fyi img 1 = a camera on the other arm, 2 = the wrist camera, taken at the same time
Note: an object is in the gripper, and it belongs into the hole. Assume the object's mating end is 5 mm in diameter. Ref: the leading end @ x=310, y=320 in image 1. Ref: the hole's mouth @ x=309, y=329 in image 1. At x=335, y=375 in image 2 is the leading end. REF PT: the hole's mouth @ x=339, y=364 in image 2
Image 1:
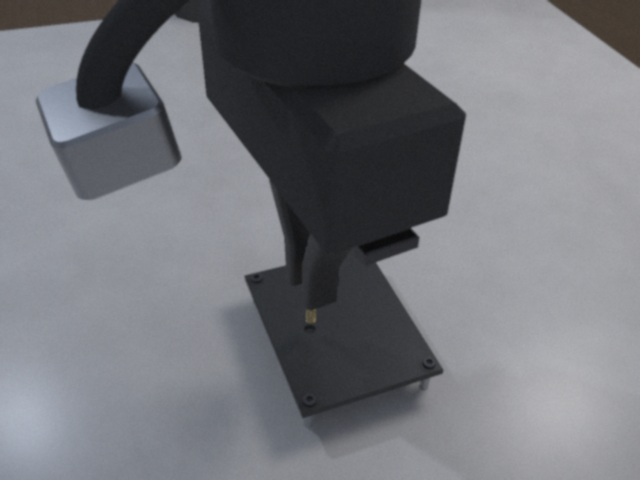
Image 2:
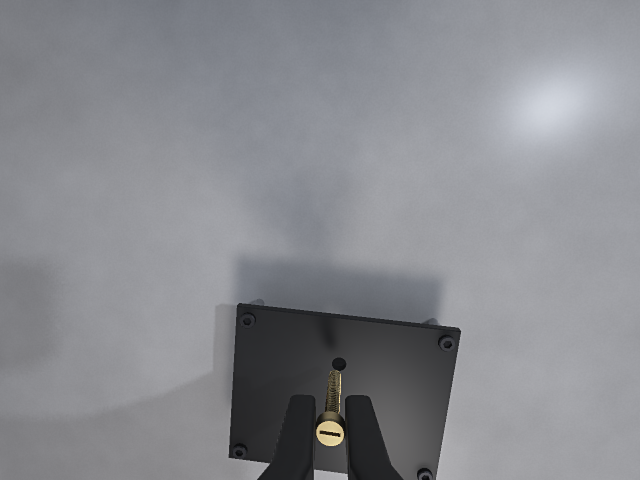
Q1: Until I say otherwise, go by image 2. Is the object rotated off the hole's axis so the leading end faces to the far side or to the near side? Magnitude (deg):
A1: 0°
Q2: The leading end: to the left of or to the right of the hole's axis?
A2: Left
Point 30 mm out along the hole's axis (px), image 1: x=311, y=289
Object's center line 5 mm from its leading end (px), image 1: x=311, y=313
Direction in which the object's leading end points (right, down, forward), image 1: [-0.04, 0.71, 0.71]
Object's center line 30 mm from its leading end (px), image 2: x=330, y=430
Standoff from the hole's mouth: 9.2 mm
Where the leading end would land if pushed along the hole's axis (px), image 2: x=335, y=362
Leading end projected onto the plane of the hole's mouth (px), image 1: x=310, y=331
